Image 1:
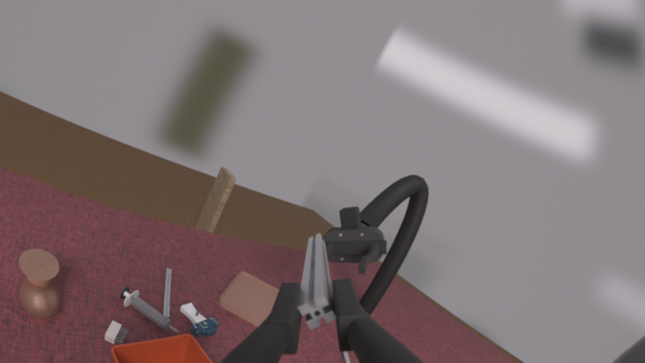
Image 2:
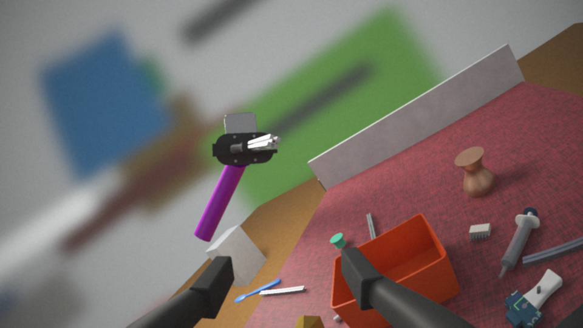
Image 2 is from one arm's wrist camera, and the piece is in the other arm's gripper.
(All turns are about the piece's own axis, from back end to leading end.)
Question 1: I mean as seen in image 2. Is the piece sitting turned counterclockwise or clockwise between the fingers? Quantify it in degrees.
22° clockwise

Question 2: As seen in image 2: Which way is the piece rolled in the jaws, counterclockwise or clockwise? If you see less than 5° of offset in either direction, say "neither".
Clockwise
